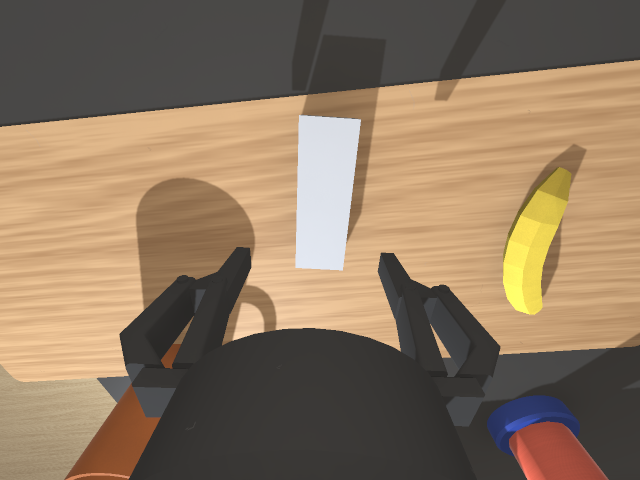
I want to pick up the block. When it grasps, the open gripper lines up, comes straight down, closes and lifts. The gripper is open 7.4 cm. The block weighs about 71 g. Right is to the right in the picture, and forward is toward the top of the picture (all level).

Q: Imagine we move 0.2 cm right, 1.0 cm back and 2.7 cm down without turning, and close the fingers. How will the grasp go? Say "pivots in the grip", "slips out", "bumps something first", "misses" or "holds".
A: misses
